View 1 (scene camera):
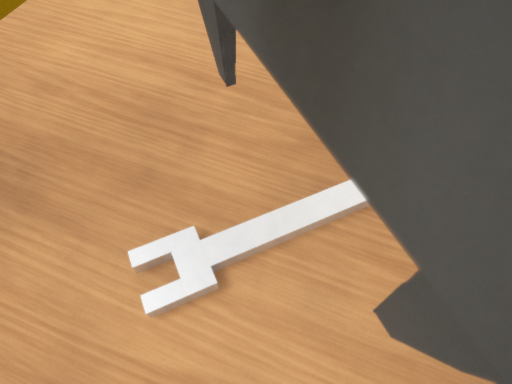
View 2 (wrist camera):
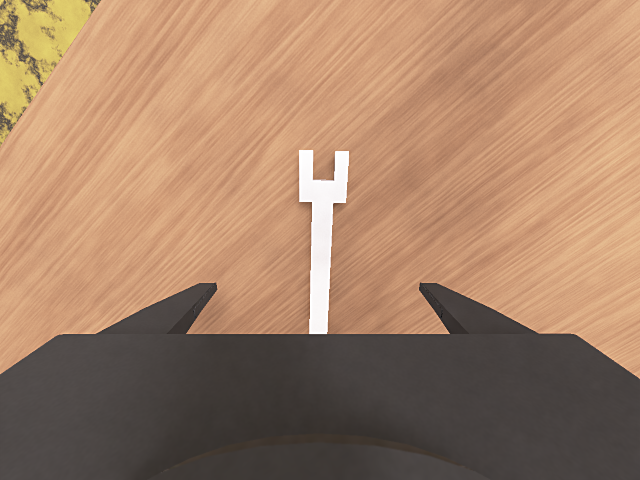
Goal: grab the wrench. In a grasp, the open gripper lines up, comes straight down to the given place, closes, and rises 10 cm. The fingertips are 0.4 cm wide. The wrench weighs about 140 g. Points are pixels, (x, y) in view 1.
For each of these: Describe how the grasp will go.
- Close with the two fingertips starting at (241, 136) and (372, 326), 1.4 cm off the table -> The fingers miss it, and close on air.
